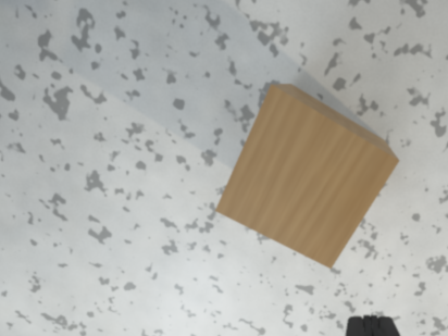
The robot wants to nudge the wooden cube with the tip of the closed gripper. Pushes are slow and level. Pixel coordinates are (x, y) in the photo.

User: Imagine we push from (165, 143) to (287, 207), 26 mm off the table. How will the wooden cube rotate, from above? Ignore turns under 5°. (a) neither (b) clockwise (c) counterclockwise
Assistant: c
